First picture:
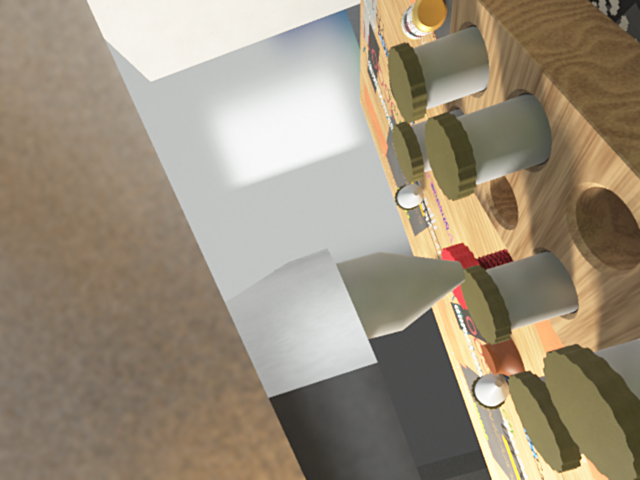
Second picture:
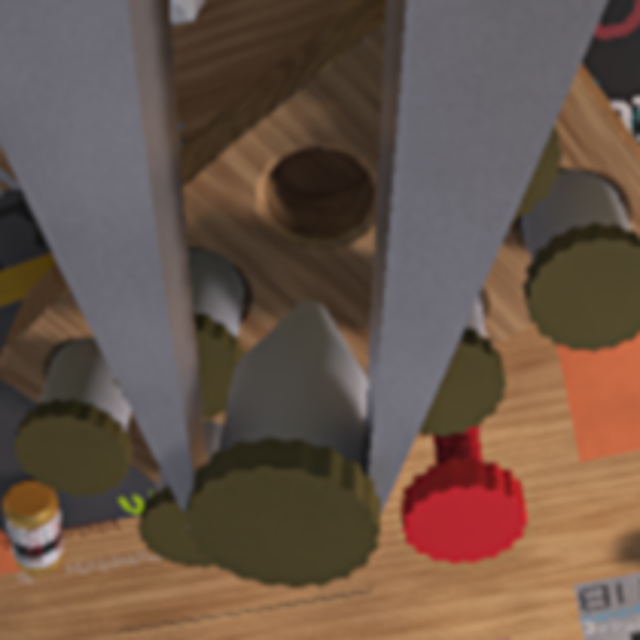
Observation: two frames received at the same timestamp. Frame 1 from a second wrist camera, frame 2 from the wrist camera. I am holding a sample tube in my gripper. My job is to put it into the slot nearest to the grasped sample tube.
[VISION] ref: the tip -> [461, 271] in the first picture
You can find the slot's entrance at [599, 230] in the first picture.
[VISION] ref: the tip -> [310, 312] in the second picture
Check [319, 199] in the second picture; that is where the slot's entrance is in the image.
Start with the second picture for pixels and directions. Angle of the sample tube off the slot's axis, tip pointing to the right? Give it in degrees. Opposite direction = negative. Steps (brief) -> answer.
Tip at [310, 312]
50 mm back along its center line: [285, 500]
If it were straight, that would be at [299, 501]
The difference has a component of 14.1 px to the left
At about 6.0 px/mm, that's 14.1 / 6.0 = 2.4 mm
Its rear end leans asin(2.4 / 50) = 3° that way, so its tip points to the right
=> 3

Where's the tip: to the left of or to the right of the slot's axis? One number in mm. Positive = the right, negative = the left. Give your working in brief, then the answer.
Tip at [310, 312], slot at [319, 199]
Gap along the axis ≈ 42.9 mm
Pushed straight in, it lands at [317, 202]
Its miss has a component of 1.9 px to the left
Scale that way ≈ 4.16 px/mm
Offset = 1.9 / 4.16 = 0.5 mm
=> -0.5

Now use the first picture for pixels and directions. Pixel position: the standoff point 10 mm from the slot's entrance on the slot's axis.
[567, 240]

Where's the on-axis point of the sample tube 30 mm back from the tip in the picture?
[368, 295]

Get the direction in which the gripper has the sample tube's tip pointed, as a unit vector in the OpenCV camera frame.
[0.96, -0.27, -0.06]

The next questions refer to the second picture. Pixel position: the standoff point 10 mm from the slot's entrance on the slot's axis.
[317, 221]

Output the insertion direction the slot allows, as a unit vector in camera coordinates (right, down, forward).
[0.02, -0.75, 0.66]

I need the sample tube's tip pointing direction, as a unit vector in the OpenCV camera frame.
[0.07, -0.74, 0.67]

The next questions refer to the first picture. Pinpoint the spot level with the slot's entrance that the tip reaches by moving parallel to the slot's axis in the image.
[597, 228]

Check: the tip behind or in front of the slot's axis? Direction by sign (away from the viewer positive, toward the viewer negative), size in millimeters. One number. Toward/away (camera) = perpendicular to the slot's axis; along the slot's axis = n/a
0.7
